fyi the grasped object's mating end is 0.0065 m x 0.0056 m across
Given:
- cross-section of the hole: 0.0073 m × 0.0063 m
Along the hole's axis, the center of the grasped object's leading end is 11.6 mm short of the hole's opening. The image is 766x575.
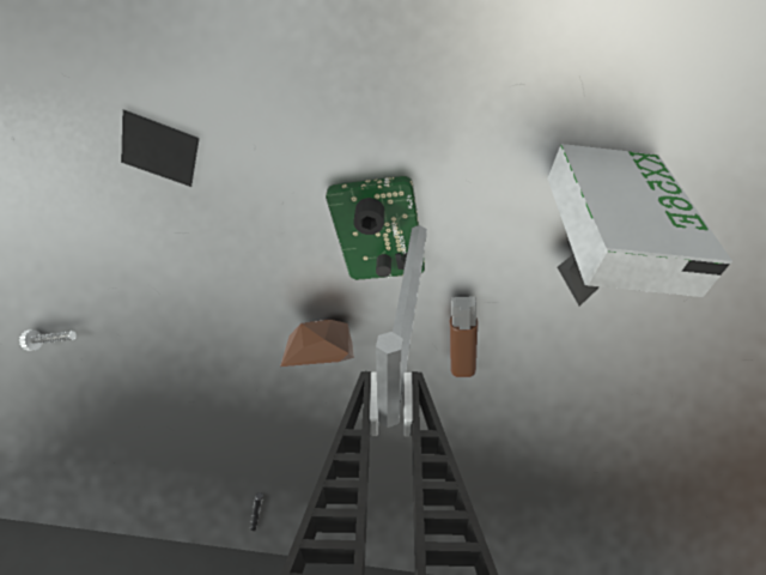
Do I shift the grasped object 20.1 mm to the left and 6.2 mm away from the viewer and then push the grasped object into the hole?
Not yet. Tilt the grasped object's back end 6° to the right, pivoting on its tip. Roll it 9° anticlockwise, as seen from its back end. Then make that move, and push it straight in.
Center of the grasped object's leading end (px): (419, 231)
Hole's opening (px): (368, 223)
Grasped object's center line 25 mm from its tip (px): (412, 275)
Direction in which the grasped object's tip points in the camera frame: [0.16, -0.68, 0.72]
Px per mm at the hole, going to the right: 2.5
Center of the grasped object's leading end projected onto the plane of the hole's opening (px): (419, 213)
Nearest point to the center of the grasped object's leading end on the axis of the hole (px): (366, 241)
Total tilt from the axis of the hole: 7°
